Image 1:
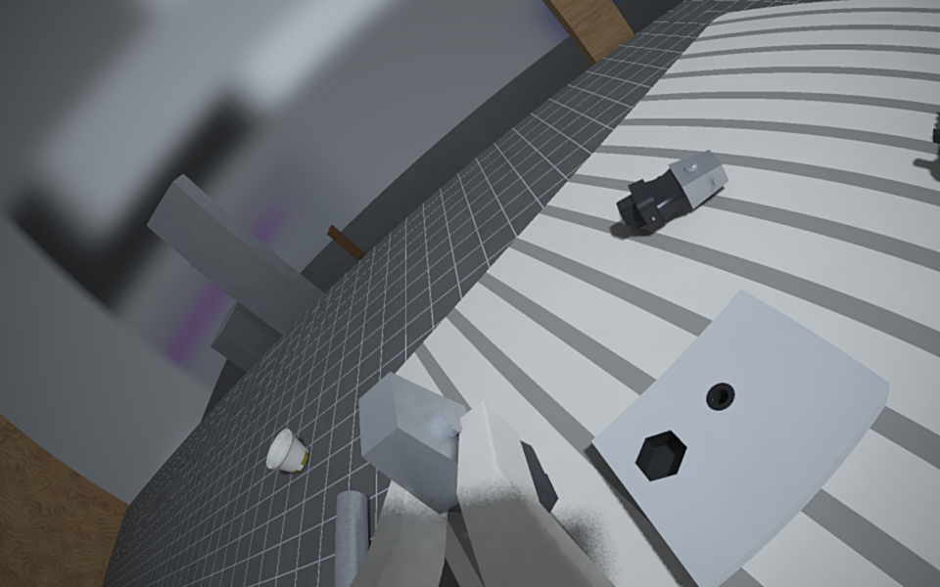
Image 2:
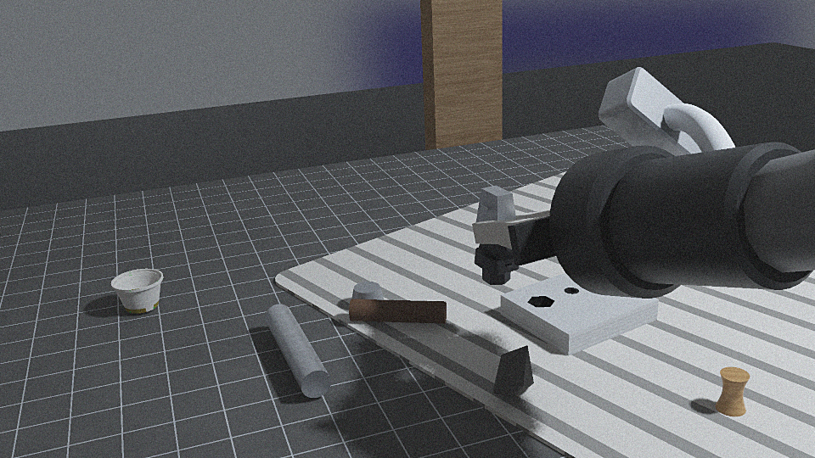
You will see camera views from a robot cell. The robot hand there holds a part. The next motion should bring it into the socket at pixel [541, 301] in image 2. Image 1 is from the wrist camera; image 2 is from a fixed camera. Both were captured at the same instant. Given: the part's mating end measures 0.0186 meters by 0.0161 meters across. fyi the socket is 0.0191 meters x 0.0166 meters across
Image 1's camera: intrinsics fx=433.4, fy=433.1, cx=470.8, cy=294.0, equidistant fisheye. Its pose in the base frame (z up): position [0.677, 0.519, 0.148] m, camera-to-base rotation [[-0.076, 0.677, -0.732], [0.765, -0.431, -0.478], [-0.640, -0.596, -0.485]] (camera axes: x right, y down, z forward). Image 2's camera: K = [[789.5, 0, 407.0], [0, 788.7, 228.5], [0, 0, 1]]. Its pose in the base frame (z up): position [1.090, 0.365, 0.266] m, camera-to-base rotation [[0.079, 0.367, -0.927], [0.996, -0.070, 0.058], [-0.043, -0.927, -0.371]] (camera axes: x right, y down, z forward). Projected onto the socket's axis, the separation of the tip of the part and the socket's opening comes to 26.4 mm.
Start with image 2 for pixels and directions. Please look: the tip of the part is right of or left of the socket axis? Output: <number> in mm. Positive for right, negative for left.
-29.6
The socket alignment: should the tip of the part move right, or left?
right
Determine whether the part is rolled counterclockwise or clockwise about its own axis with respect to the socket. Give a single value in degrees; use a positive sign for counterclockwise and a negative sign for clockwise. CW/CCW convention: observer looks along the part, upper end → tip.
-4
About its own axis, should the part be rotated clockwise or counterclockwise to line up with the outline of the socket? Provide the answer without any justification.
counterclockwise
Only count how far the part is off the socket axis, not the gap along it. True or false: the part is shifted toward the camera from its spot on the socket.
True
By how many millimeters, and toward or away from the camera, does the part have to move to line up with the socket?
21.8 mm away from the camera.
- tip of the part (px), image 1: [533, 501]
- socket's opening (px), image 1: [660, 455]
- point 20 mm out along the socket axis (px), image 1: [639, 433]
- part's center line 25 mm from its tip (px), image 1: [481, 474]
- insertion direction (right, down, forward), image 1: [0.64, 0.60, 0.49]
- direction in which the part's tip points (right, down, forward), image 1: [0.64, 0.60, 0.49]
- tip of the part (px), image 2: [496, 279]
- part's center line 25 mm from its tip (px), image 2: [496, 244]
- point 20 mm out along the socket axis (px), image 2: [541, 275]
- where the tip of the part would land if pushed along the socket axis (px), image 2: [496, 315]
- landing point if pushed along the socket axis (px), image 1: [574, 521]
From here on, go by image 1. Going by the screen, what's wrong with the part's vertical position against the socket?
It's low
